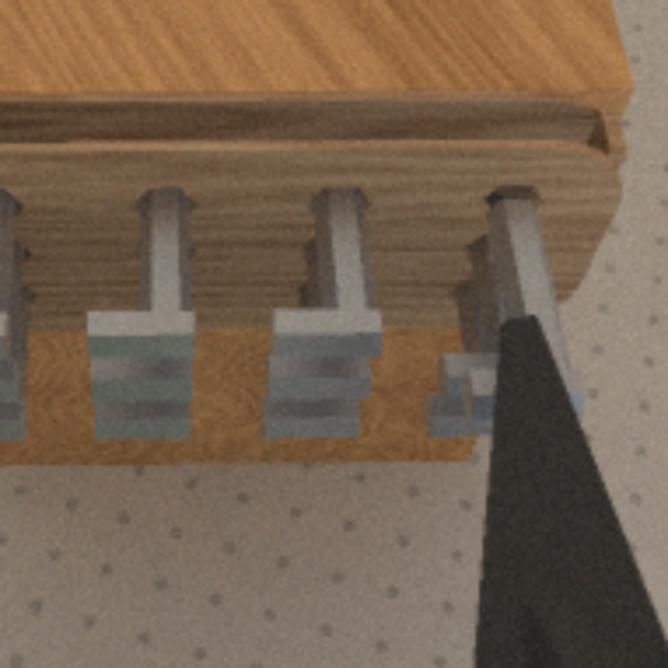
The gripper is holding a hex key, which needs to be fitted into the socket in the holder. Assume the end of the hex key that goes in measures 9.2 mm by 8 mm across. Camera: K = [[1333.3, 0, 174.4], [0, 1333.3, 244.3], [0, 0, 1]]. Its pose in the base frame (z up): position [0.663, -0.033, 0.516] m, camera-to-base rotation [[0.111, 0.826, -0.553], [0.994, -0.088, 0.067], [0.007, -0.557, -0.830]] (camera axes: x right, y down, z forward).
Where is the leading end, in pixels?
x=510, y=210
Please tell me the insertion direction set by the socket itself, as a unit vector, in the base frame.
[-1.00, 0.10, 0.00]
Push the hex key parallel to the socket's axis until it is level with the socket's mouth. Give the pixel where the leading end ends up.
x=508, y=198
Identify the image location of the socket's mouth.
x=510, y=202
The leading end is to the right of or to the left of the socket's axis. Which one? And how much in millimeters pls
0.2 mm left
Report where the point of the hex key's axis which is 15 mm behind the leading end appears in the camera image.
x=524, y=277
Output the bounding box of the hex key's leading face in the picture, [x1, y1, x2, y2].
[489, 198, 531, 221]
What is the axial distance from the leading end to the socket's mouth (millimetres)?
2.7
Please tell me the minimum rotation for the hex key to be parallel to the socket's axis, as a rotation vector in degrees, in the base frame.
[0, 3, 0]
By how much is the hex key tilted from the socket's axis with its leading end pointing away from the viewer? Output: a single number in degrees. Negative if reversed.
3
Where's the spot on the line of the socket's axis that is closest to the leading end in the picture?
x=513, y=214
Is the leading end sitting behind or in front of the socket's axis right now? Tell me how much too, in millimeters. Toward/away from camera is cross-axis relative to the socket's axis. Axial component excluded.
1.6 mm in front
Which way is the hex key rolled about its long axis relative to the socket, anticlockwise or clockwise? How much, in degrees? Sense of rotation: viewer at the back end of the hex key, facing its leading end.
Can't tell exactly from this view: probably between 23° clockwise and 6° anticlockwise. I'd look again from closer, or from another side.
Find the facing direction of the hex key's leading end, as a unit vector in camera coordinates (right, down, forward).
[-0.01, -0.80, 0.60]
